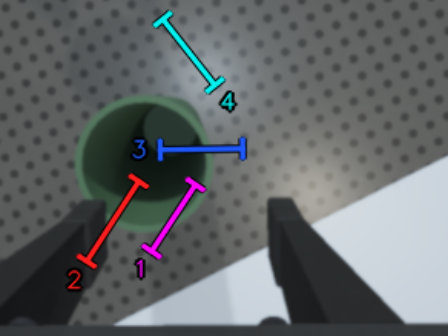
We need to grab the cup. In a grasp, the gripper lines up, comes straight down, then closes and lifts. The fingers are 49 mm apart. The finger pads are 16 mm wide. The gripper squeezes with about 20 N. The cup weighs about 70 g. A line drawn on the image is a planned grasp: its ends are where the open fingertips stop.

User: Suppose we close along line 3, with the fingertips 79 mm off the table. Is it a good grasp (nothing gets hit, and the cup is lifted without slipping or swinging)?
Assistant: Yes.
